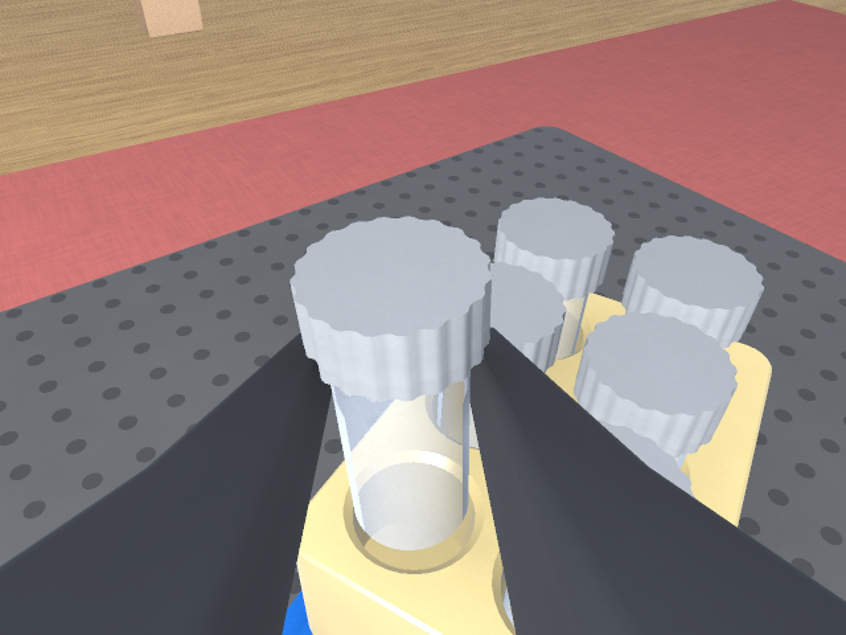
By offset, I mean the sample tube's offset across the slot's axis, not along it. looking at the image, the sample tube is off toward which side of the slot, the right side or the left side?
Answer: the left side
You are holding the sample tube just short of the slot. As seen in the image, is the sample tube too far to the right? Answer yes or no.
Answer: No
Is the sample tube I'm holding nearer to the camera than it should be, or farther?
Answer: It's nearer than it should be.
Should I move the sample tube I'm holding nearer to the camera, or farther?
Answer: I should move it farther.
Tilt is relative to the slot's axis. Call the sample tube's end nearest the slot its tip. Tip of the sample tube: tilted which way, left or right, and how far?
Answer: 4° to the right
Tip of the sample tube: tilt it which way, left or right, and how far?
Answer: 4° to the left
